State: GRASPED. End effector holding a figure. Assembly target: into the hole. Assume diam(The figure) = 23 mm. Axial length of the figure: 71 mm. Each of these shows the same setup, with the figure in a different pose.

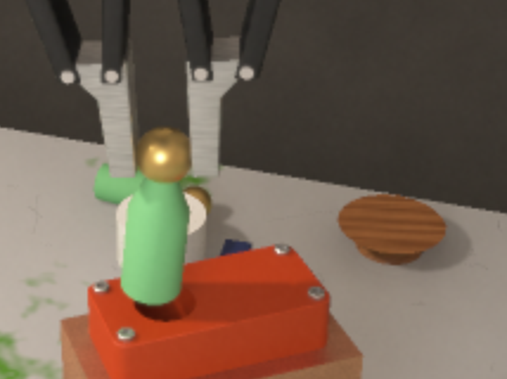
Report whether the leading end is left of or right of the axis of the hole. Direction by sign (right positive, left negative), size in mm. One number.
-5.2

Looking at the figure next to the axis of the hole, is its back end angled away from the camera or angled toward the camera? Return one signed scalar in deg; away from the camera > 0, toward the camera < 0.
-3

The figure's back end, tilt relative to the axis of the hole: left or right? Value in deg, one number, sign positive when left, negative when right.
-5

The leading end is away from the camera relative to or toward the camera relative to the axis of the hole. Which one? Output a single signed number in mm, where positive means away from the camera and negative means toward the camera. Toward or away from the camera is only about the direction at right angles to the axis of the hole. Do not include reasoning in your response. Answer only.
+0.3
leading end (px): [150, 285]
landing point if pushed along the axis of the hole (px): [151, 301]
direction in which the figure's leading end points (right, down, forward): [-0.02, 0.84, 0.54]

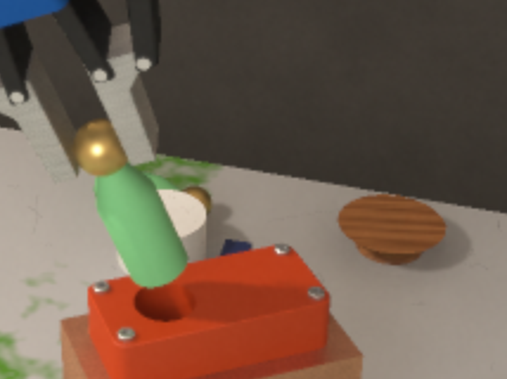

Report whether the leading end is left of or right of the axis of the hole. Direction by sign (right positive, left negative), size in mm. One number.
-1.9

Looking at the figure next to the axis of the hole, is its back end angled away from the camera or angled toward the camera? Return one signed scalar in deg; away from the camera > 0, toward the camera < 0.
-7

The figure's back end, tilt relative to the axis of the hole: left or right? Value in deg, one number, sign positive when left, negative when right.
+19

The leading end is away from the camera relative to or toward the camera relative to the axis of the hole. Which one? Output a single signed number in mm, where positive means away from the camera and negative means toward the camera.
+0.7
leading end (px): [159, 265]
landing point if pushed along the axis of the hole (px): [159, 300]
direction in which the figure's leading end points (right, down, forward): [0.40, 0.75, 0.52]

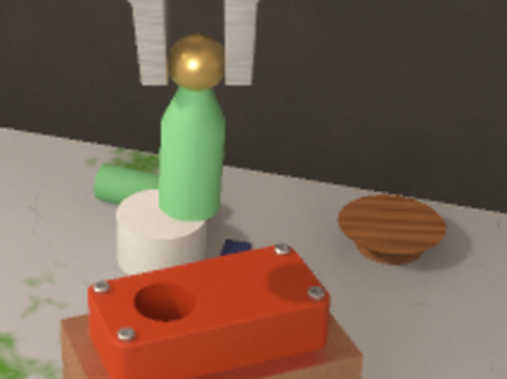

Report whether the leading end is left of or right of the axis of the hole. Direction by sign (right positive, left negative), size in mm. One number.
+9.1

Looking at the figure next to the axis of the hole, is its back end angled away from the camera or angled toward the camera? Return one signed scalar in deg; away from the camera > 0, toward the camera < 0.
0

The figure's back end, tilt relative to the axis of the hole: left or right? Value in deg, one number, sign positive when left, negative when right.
-2

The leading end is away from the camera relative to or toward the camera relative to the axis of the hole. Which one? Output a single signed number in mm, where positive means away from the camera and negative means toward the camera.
+10.4
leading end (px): [188, 205]
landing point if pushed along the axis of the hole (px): [188, 285]
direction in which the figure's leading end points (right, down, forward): [0.03, 0.87, 0.50]

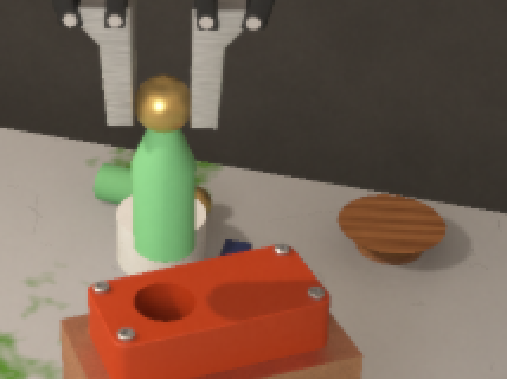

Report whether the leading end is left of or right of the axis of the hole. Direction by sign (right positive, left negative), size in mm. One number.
0.0

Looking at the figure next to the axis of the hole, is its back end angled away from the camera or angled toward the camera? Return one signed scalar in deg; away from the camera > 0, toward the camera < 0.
0

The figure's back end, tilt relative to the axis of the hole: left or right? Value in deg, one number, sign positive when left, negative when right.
0

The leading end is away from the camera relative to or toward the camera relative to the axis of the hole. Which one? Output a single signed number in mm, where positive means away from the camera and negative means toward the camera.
0.0
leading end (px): [164, 244]
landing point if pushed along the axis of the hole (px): [164, 301]
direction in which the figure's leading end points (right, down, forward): [0.07, 0.87, 0.49]

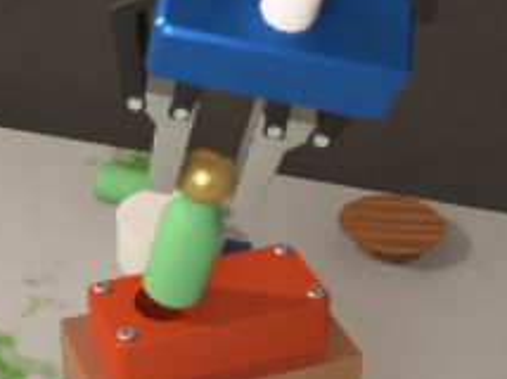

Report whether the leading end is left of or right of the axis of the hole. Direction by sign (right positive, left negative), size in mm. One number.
+3.1

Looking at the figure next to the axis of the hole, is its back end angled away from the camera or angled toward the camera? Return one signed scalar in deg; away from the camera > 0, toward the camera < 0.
-14

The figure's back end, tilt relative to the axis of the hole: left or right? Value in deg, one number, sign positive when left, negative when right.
-11

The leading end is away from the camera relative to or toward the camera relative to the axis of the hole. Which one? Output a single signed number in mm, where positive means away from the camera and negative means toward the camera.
-2.2
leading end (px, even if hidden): [172, 284]
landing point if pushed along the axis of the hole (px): [172, 305]
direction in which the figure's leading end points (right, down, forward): [-0.09, 0.71, 0.70]

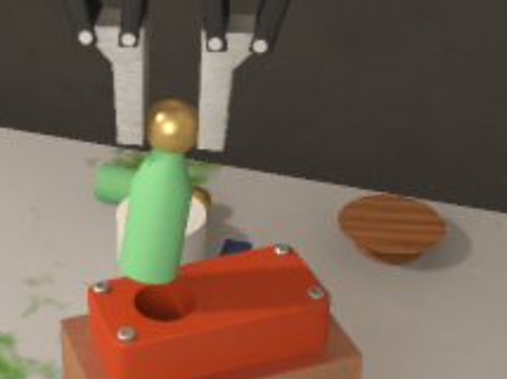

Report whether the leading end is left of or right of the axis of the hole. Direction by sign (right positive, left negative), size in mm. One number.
-6.1

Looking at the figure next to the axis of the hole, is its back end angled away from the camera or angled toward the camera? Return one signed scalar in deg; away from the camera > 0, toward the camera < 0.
+7

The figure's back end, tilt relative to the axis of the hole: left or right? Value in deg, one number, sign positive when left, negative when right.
-9

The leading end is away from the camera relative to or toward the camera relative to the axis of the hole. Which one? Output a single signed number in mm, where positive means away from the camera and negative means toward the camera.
+4.1
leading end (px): [148, 268]
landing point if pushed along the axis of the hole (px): [148, 295]
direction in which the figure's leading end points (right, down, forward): [-0.10, 0.91, 0.40]

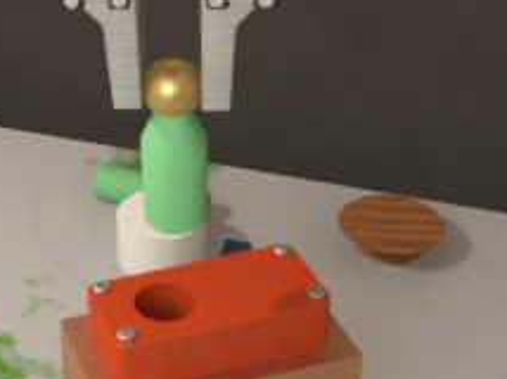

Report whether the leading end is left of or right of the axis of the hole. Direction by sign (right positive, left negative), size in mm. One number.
+4.3

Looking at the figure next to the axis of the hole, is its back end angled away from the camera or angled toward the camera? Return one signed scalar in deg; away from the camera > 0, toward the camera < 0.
-12

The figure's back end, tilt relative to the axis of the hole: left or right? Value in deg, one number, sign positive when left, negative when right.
+1

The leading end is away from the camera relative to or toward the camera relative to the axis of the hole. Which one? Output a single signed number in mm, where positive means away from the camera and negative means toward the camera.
-4.0
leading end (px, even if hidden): [176, 212]
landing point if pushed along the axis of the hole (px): [176, 308]
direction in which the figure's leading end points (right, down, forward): [0.11, 0.75, 0.66]

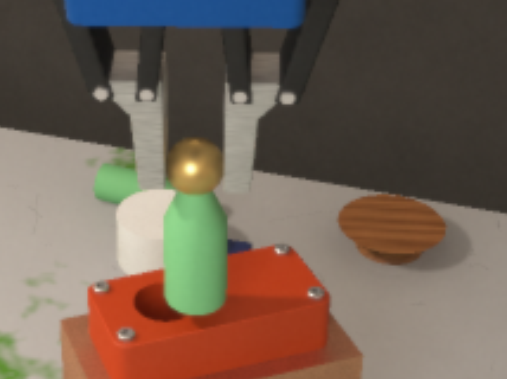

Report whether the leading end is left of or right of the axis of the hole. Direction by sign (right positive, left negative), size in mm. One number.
+11.6

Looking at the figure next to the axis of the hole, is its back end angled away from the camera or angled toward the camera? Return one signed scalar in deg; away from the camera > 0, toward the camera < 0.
-5

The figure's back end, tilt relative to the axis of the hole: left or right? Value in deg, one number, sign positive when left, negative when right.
+1

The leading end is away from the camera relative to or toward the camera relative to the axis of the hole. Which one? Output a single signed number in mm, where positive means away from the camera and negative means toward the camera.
-6.8
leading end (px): [195, 294]
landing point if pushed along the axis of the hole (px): [195, 313]
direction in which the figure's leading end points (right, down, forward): [0.09, 0.82, 0.56]
